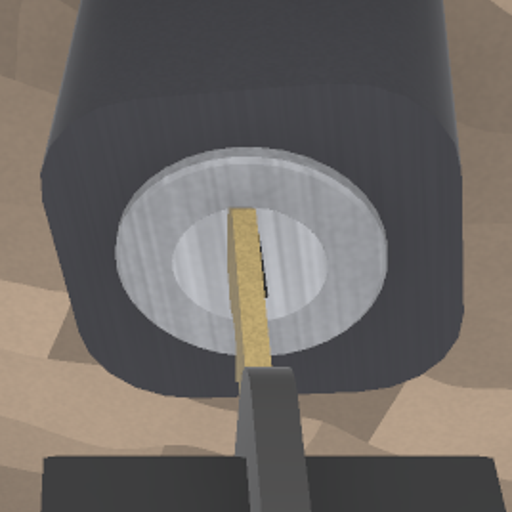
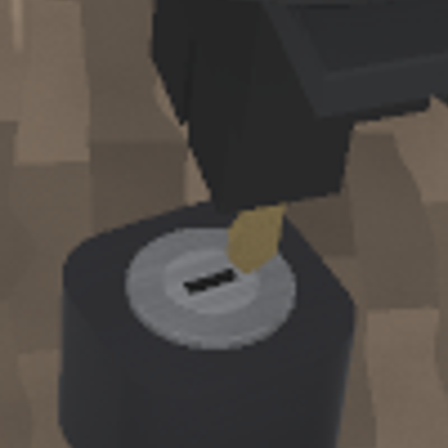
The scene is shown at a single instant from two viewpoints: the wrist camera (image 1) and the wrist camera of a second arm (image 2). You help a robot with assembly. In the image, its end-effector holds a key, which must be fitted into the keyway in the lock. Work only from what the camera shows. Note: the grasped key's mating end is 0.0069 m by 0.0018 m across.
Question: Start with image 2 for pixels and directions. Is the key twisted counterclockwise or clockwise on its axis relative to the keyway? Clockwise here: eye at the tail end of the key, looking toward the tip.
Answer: Clockwise

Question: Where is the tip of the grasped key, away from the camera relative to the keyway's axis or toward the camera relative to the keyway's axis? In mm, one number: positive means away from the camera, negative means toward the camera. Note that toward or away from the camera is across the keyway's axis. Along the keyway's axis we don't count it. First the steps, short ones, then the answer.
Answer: Image 2: tip at (247, 267), keyway at (211, 281)
Image 1: tip at (239, 216), keyway at (249, 266)
Let g be the gap along the axis, d the offset away from image 2's camera, and s the offset to the right in image 2
s ≈ 4.7 mm
In image 2 it looks 2.3 mm out along the axis: 0.74 g + 0.67 d - 0.01 s = 2.3
In image 1 it looks -1.1 mm across the axis (right is positive): -0.92 d + 0.4 s = -1.1
Solving: g = 0.2 mm, d = 3.2 mm
Answer: +3.2

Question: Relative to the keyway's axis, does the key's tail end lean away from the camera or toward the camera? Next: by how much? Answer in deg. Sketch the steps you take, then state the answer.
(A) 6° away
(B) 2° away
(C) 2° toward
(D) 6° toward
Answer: If it were straight, the key would be seen about 48° from end-on
It's seen about 42° from end-on
Its tail end leans 48 - 42 = 6° toward the camera, so its tip points away from the camera
Answer: D
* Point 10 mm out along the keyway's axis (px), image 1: (244, 353)
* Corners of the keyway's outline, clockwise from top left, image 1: (229, 233), (259, 231), (268, 297), (240, 298)
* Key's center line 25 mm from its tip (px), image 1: (260, 462)
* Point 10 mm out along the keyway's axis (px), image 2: (216, 224)
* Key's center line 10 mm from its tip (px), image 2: (255, 216)
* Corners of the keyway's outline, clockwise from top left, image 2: (182, 284), (231, 268), (239, 279), (190, 295)
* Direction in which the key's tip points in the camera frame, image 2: [-0.03, 0.57, 0.82]
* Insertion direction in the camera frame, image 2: [-0.01, 0.65, 0.76]
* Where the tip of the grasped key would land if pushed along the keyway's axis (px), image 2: (247, 268)
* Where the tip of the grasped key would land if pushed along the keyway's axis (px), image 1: (239, 214)

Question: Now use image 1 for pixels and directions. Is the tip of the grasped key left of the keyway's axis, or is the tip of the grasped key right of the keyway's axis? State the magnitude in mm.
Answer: Left, 1.1 mm
